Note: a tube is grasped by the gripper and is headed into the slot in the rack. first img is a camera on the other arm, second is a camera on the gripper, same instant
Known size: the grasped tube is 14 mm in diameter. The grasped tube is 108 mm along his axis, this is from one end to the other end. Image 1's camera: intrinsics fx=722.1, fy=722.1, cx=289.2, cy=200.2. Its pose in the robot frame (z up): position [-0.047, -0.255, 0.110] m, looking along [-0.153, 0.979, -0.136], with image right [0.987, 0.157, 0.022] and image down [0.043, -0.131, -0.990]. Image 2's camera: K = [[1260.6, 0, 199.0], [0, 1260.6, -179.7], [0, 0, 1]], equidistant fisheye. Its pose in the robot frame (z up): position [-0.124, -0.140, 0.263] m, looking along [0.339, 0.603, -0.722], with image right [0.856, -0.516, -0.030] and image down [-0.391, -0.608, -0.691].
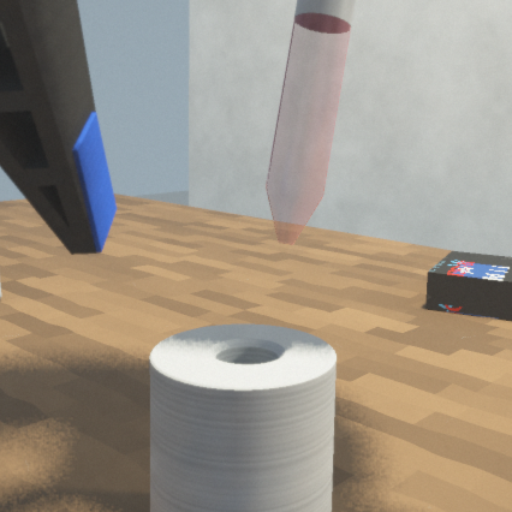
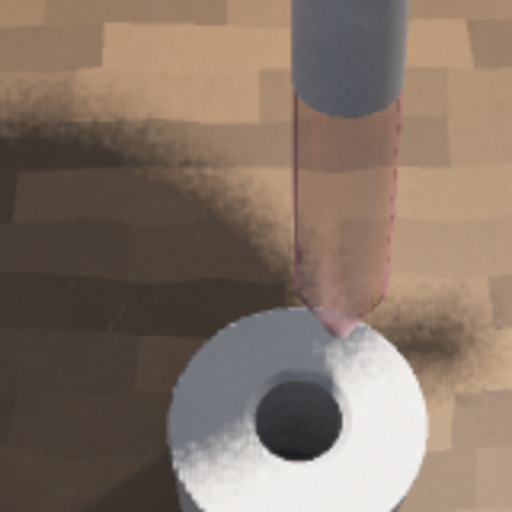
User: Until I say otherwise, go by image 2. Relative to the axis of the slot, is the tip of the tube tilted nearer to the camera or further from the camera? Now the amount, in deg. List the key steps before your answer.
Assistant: Tip at (339, 328)
50 mm back along its center line: (347, 102)
If it were straight, that would be at (366, 184)
The difference has a component of 85.3 px further from the camera
At about 6.98 px/mm, that's 85.3 / 6.98 = 12.2 mm
Its tail end leans asin(12.2 / 50) = 14° that way, so its tip points nearer to the camera
Final answer: Nearer, 14°
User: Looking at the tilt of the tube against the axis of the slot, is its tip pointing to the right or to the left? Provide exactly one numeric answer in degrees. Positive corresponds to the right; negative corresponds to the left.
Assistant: 4
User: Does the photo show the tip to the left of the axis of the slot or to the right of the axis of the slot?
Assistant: Right
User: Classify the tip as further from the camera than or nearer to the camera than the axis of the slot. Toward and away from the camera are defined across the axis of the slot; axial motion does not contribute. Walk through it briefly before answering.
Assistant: Image 2: tip at (339, 328), slot at (298, 418)
Image 1: tip at (285, 243), slot at (247, 350)
Let g be the gap along the axis, d the offset away from image 2's camera, and s the offset to the right in image 2
s ≈ 4.1 mm
In image 2 it looks 14.8 mm out along the axis: 0.29 g + 0.96 d - 0.03 s = 14.8
In image 1 it looks 24.8 mm out along the axis: 0.94 g + 0.19 d - 0.27 s = 24.8
Solving: g = 26.0 mm, d = 7.7 mm
Final answer: Further
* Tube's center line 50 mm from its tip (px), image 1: (319, 40)
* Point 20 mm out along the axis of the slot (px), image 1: (248, 269)
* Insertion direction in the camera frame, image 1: [-0.02, 0.99, 0.14]
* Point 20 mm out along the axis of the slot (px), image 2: (303, 382)
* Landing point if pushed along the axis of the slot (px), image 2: (329, 380)
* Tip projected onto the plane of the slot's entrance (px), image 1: (283, 349)
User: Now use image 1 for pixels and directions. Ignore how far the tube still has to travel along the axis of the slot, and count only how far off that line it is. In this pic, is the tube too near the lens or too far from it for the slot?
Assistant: Too far
